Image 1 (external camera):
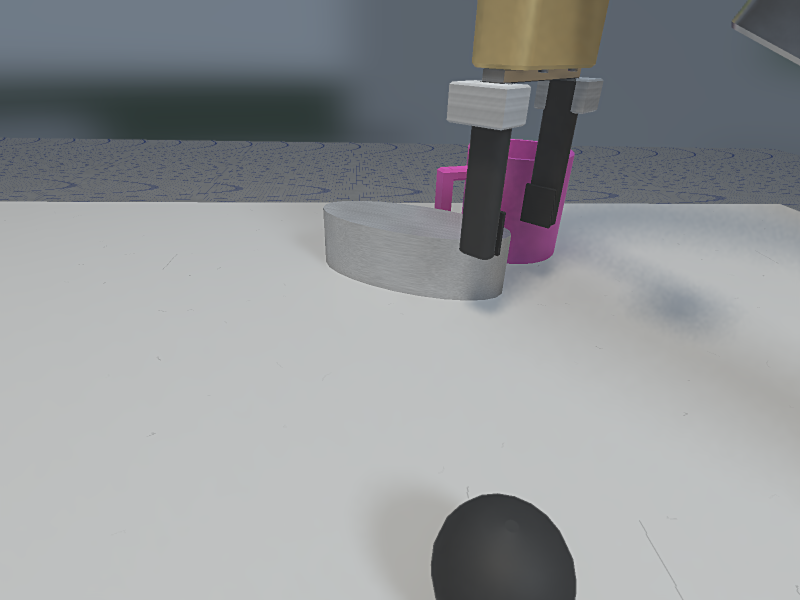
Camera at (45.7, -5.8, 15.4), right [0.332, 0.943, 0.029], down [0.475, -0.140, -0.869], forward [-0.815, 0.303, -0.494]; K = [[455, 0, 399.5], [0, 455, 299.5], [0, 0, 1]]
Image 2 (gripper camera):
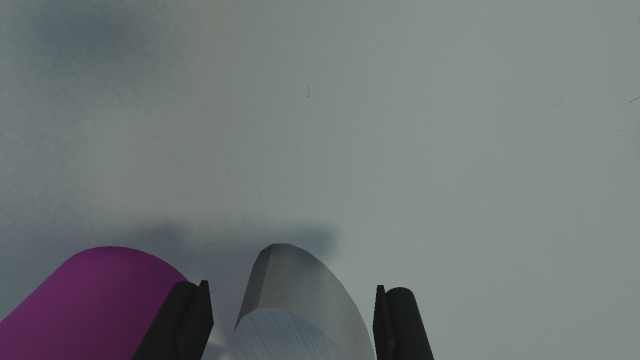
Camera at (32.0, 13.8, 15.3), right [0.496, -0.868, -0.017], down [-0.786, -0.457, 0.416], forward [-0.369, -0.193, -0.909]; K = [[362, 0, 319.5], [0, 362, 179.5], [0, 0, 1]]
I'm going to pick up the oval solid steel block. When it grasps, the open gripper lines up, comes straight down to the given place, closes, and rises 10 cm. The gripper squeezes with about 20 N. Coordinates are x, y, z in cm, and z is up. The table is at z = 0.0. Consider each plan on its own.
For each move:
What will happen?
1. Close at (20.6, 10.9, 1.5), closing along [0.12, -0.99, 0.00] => A finger hits the oval solid steel block on the way in.
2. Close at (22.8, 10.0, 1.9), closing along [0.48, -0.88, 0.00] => It slips out as the fingers close.
